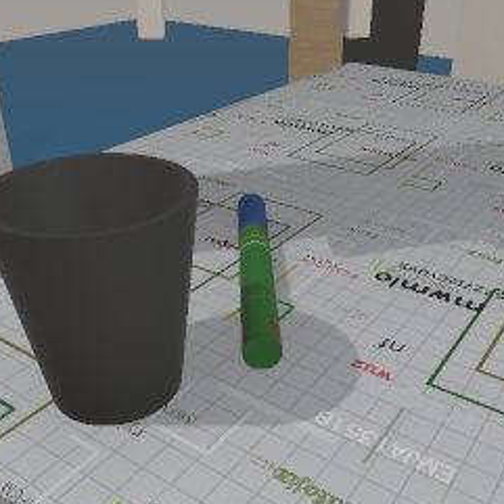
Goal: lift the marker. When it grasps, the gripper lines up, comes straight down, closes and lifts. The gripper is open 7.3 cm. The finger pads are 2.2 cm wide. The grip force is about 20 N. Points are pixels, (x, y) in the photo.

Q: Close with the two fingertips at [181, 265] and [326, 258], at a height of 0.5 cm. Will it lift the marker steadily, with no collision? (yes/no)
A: yes
